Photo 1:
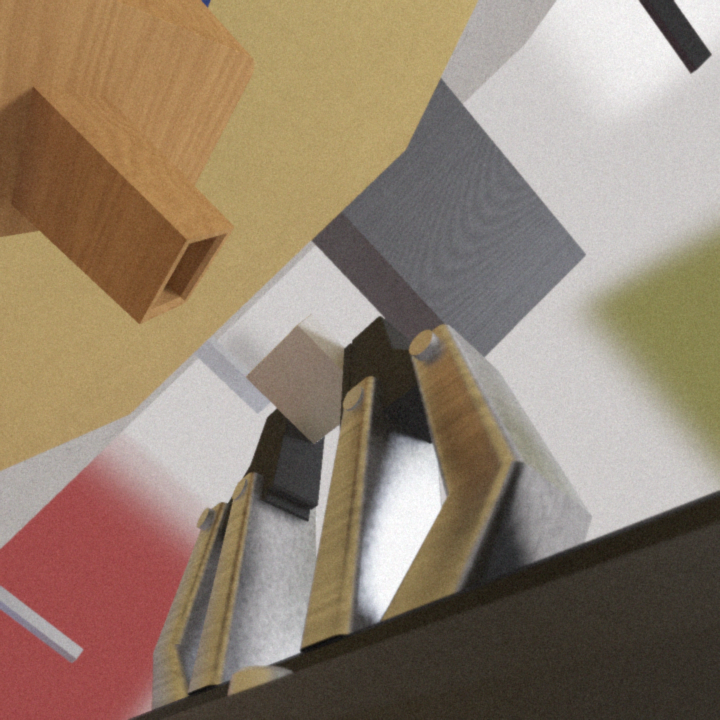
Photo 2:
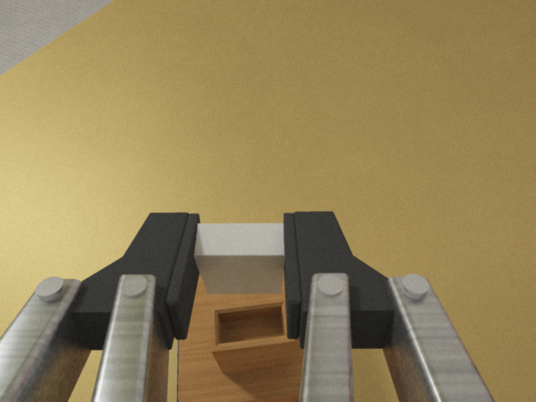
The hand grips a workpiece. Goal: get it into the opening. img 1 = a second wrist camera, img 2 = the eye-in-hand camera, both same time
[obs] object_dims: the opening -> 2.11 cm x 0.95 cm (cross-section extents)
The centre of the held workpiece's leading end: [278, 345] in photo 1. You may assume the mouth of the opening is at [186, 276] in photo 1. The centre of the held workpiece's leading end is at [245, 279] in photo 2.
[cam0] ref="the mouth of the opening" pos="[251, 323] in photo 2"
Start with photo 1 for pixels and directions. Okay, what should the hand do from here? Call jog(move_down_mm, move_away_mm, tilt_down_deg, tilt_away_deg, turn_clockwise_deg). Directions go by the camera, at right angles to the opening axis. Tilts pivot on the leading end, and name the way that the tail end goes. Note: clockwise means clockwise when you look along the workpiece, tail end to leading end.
jog(3.3, -3.4, -1, 0, -7)

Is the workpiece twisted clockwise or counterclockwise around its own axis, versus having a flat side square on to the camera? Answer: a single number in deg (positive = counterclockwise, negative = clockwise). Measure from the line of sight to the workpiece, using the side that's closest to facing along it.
+34
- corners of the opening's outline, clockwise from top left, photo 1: [190, 246], [222, 237], [183, 299], [151, 314]
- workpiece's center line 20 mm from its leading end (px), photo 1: [337, 405]
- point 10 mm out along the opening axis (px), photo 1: [221, 310]
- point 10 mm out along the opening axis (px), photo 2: [249, 313]
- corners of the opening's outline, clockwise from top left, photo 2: [217, 312], [281, 304], [286, 334], [218, 342]
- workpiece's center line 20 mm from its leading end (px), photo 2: [240, 245]
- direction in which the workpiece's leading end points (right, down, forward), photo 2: [0.00, 0.57, 0.82]
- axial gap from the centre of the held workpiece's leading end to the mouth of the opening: 23.7 mm
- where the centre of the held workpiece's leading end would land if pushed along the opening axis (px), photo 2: [249, 308]
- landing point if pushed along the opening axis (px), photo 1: [201, 270]
